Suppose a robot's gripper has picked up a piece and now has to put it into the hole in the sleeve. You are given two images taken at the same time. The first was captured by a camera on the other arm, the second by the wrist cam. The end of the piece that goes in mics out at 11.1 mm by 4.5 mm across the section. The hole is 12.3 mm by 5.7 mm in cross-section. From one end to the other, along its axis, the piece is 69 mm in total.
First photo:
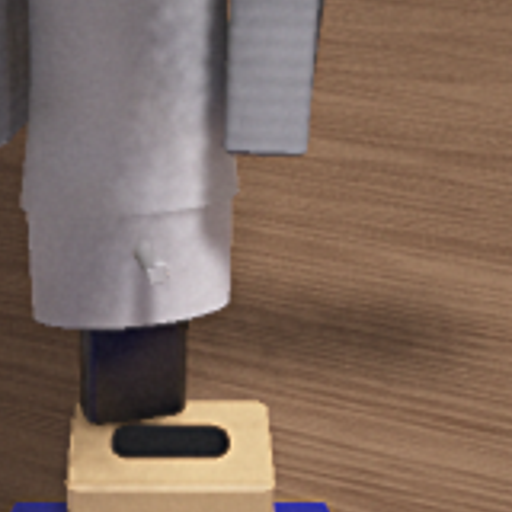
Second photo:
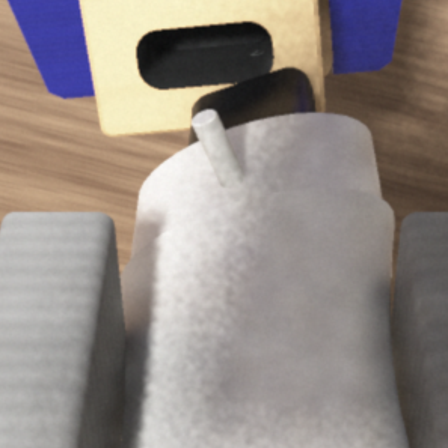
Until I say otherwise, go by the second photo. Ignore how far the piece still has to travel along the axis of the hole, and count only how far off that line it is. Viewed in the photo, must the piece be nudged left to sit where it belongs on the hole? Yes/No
Yes

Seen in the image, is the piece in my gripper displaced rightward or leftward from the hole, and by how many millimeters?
Rightward, 4.5 mm

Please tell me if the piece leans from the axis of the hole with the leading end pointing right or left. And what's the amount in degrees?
1 degree left

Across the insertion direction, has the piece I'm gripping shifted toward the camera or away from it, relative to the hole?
It has shifted away from the camera.

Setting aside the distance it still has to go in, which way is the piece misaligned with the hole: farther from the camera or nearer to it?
Farther

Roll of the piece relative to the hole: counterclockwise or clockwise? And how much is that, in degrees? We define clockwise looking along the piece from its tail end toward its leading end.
15 degrees counterclockwise

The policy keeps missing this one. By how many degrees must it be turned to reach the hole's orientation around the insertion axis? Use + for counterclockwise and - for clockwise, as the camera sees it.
-15°

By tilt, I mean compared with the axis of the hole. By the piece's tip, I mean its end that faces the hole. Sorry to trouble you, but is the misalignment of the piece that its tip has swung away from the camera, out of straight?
No

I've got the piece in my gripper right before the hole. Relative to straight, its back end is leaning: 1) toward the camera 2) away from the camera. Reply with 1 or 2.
2

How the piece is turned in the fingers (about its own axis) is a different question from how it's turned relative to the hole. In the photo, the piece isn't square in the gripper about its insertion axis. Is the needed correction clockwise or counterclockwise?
Clockwise

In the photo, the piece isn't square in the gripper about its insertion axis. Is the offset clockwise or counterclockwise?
Counterclockwise
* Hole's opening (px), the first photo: x=170, y=441
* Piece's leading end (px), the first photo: x=133, y=410
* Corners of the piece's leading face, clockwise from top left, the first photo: x=80, y=407, x=176, y=395, x=187, y=414, x=89, y=426
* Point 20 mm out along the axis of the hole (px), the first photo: x=170, y=275
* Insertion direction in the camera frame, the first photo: [0.00, 0.77, 0.64]
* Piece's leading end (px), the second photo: x=252, y=100
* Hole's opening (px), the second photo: x=204, y=56
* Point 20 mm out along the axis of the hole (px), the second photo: x=193, y=139
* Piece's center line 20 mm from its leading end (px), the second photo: x=253, y=228
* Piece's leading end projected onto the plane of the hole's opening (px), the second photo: x=252, y=98
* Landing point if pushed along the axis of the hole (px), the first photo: x=134, y=415
